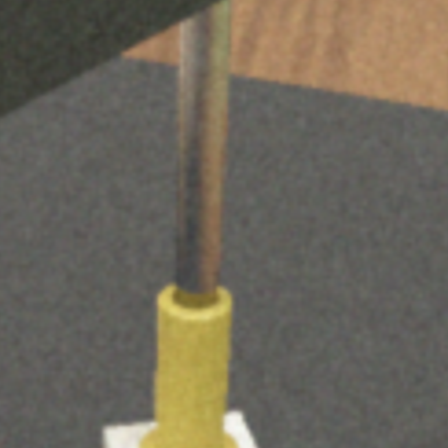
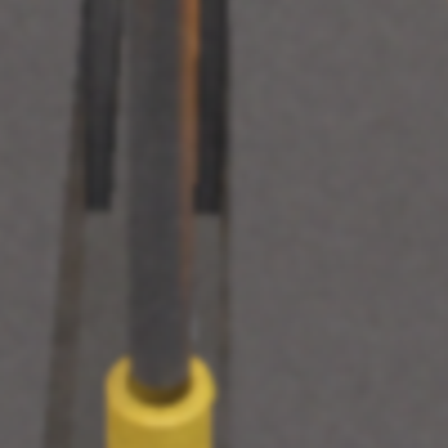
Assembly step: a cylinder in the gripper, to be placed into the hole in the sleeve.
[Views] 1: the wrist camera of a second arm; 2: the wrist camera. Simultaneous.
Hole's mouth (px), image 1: (195, 297)
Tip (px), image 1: (196, 281)
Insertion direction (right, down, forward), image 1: [-0.05, 0.81, 0.58]
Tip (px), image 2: (160, 363)
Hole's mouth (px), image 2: (159, 382)
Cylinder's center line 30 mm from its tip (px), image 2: (163, 47)
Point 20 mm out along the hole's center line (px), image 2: (163, 179)
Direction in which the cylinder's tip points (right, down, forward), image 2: [-0.02, 0.88, 0.48]
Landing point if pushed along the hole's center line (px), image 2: (159, 381)
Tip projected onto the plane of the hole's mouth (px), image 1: (196, 296)
